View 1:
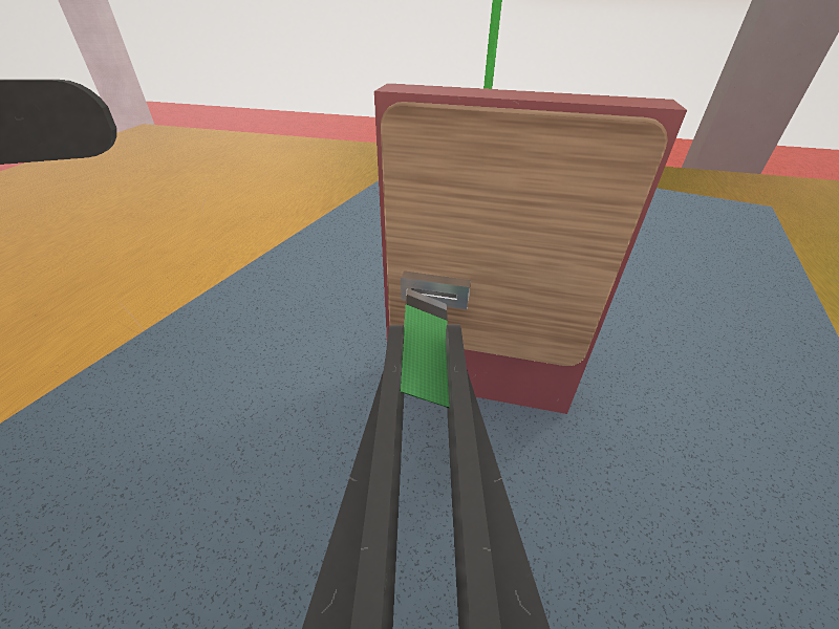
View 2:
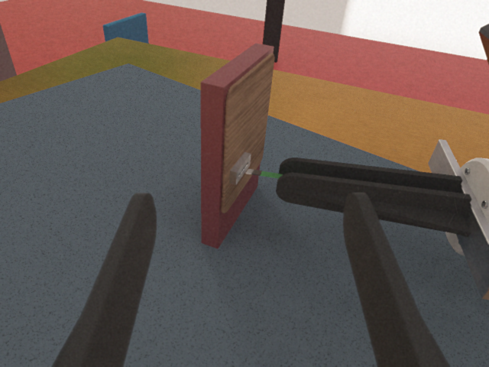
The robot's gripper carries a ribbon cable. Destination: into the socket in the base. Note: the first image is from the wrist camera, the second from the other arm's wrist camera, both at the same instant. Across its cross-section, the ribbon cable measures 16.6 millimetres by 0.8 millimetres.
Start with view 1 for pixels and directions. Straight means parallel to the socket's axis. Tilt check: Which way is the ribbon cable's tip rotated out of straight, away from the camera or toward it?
The tip is rotated 3° away from the camera.
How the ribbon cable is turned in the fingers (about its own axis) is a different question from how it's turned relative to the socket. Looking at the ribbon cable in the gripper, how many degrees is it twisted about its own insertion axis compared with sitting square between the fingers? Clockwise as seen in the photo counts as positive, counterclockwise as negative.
27°
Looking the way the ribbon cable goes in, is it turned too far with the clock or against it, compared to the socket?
With it
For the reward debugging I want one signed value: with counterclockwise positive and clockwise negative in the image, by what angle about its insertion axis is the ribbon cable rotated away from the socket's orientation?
-25°
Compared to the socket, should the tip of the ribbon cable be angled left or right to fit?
Right.
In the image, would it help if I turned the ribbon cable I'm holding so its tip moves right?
Yes
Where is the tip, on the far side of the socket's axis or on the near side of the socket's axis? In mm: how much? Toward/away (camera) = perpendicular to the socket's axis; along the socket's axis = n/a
near side, 0.1 mm
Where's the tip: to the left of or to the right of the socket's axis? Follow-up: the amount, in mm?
left, 2.2 mm
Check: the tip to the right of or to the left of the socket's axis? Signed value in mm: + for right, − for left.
-2.2
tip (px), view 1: (426, 296)
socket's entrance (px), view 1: (433, 293)
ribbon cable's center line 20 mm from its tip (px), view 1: (426, 331)
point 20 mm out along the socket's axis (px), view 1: (422, 326)
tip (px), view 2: (247, 171)
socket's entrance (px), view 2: (243, 169)
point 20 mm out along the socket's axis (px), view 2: (270, 176)
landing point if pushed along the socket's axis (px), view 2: (242, 169)
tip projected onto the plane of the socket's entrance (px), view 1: (428, 291)
